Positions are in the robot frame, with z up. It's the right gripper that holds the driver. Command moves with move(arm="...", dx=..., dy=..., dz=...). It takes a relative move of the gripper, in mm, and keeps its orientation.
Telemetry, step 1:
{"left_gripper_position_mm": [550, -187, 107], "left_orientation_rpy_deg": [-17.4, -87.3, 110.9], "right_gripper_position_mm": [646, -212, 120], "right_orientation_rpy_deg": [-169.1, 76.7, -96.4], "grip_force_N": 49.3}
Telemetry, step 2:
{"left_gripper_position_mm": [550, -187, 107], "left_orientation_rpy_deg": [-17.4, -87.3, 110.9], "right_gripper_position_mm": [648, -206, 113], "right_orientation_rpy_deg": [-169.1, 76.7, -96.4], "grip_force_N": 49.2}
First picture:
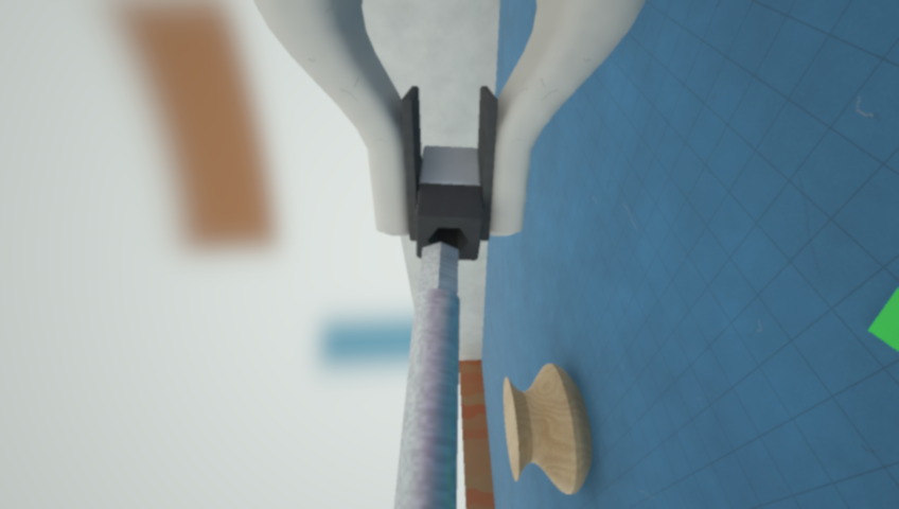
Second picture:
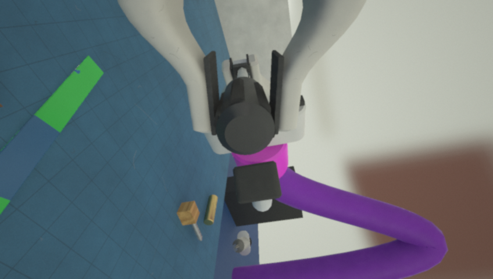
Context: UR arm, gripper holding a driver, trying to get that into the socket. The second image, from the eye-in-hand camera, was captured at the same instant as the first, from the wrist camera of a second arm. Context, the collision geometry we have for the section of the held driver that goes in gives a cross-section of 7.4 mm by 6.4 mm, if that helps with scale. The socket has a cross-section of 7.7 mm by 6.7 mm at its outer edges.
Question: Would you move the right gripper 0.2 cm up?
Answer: move(arm="right", dx=0, dy=0, dz=2)

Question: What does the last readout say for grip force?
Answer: 49.2 N

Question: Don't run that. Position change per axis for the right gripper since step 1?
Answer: [2, 6, -7]
